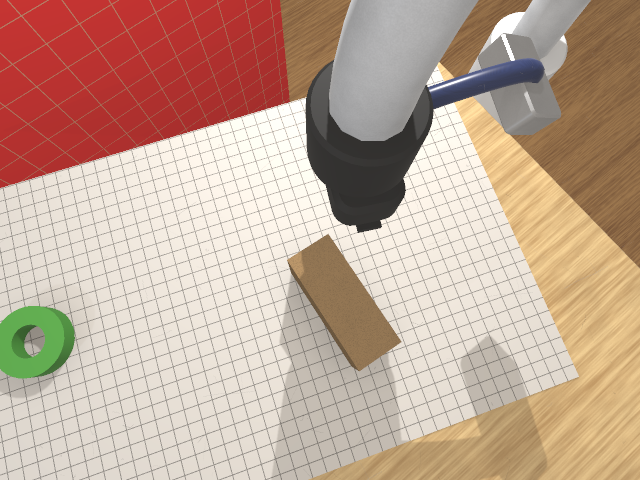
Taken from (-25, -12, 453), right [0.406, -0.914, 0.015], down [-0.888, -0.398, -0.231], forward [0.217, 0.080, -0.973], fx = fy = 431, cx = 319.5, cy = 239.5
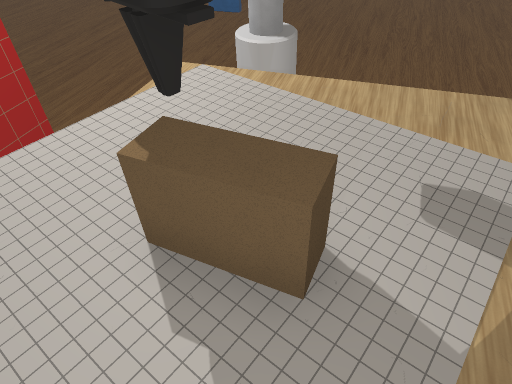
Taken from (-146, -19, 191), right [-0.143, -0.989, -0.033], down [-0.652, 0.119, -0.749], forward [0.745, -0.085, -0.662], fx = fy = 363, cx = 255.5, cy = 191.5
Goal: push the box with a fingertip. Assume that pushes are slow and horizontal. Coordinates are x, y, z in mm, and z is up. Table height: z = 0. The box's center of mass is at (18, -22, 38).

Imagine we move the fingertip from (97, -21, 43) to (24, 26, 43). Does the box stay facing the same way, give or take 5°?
No.
